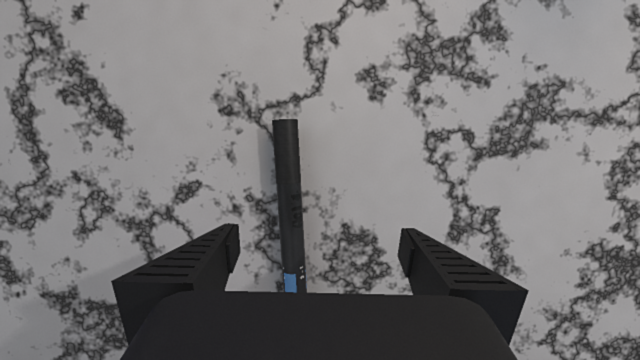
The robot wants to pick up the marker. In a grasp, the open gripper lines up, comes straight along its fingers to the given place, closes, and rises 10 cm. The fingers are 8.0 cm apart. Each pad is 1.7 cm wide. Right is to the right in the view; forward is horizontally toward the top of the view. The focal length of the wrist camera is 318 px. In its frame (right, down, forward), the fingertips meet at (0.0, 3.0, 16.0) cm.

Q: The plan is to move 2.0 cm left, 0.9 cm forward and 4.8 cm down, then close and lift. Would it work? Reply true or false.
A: true
